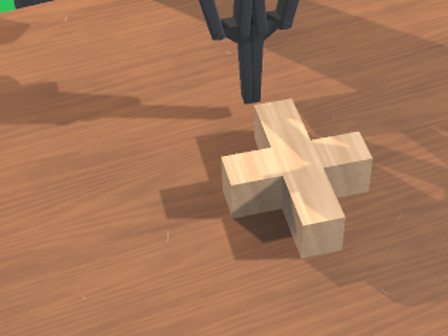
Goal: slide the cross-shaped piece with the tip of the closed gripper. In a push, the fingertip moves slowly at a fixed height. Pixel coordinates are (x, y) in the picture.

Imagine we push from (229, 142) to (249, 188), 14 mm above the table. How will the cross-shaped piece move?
It slides, and turns counterclockwise by about 25° (seen from above).

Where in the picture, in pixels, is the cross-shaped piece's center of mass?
(296, 174)

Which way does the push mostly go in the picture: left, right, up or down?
down
